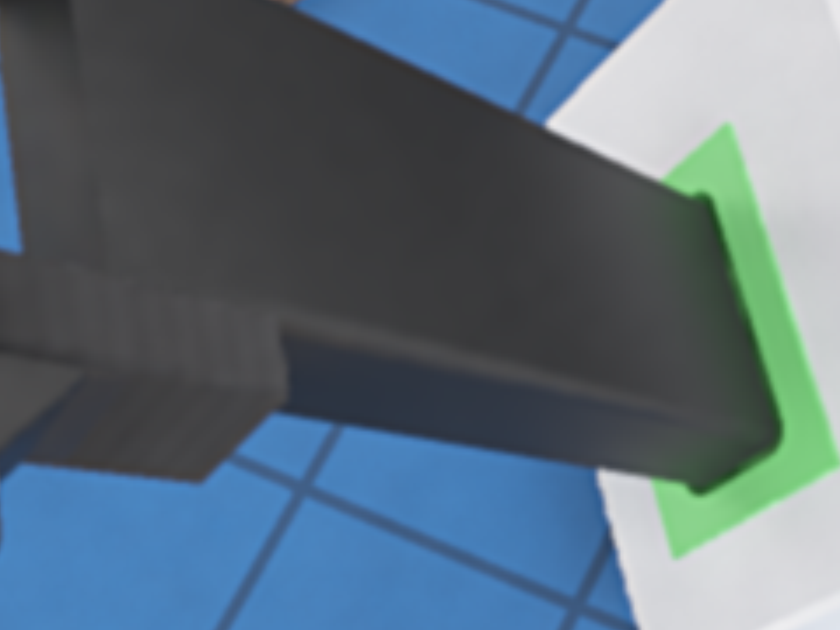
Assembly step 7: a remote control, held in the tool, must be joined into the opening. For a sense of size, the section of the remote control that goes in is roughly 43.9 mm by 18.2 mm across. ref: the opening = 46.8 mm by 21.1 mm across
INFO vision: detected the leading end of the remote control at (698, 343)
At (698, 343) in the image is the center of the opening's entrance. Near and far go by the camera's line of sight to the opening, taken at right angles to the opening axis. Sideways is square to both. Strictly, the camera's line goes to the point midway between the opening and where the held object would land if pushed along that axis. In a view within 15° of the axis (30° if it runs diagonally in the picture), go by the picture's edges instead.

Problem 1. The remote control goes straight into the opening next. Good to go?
Yes. It's lined up and straight, so slide it straight in.

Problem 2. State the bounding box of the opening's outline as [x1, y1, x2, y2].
[619, 180, 791, 506]

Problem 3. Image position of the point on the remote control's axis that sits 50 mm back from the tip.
(433, 257)

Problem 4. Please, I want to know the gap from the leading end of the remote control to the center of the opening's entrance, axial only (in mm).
0.2 mm

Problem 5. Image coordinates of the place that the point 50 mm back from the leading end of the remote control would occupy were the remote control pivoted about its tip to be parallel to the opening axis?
(433, 257)

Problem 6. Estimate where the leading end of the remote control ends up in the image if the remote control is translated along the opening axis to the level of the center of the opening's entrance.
(698, 343)
